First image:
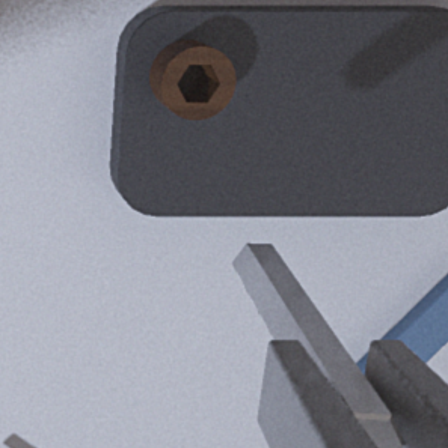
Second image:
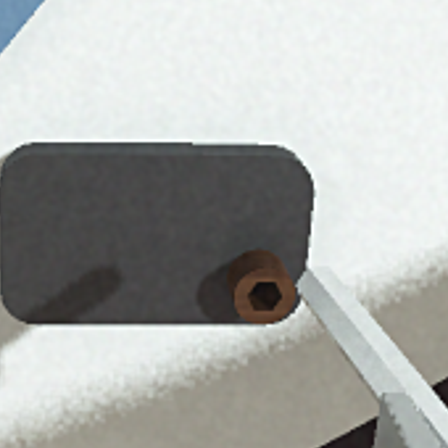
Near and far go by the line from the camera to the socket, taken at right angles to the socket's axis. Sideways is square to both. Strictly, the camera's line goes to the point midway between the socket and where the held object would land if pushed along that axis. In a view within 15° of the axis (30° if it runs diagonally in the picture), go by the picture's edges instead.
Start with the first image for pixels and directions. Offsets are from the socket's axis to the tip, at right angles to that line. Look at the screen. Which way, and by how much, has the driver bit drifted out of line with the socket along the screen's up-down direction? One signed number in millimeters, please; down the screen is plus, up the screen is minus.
+23.5 mm

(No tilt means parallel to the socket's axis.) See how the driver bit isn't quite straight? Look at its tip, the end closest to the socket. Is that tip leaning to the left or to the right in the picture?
Right
